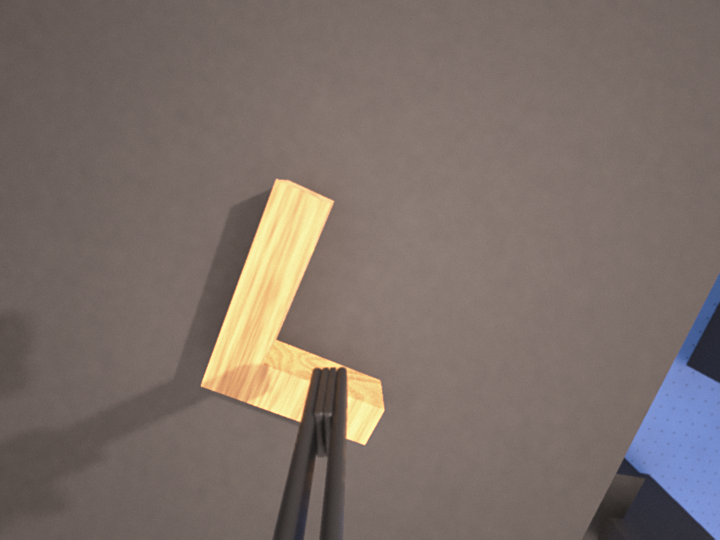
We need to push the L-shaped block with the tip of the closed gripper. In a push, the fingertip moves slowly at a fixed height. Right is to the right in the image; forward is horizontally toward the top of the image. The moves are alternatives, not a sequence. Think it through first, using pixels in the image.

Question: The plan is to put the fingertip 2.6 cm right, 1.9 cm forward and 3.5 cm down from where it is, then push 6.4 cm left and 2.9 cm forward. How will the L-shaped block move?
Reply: Center of mass: (288, 332)
Path: (395, 295) to (241, 229)
Looking along the push, its line passes 3.8 cm right of the center of mass.
Pushing on the right turns it counterclockwise.
Answer: It slides, and turns counterclockwise by about 30° (seen from above).

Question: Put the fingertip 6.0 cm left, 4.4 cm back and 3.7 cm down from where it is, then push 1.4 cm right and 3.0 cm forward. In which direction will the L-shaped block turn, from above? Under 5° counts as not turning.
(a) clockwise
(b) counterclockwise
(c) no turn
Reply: Center of mass: (288, 332)
Path: (217, 415) to (238, 361)
Looking along the push, its line passes 1.6 cm left of the center of mass.
Pushing on the left turns it clockwise.
Answer: a

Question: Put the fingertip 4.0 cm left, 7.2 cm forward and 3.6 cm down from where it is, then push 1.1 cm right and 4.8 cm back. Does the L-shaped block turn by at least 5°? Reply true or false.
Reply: Center of mass: (288, 332)
Path: (230, 169) to (268, 285)
Looking along the push, its line passes 0.1 cm right of the center of mass.
The fingertip meets that side 53° from head-on, so it slides along it, and the force ends up left of the center of mass.
That turns it clockwise.
Answer: true

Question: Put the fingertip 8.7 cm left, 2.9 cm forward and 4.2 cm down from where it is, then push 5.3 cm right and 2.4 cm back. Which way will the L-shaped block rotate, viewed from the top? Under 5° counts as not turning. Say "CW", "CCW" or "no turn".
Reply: Center of mass: (288, 332)
Path: (140, 271) to (265, 320)
The line of the push goes through the center of mass.
That leaves almost no lever to turn it.
Answer: no turn

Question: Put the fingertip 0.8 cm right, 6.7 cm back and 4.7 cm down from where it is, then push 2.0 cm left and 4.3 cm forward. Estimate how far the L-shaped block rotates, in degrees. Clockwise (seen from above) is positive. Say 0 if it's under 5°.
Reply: Center of mass: (288, 332)
Path: (355, 436) to (315, 368)
Looking along the push, its line passes 0.1 cm left of the center of mass.
The fingertip meets that side 50° from head-on, so it slides along it, and the force ends up right of the center of mass.
That turns it counterclockwise.
Answer: -17
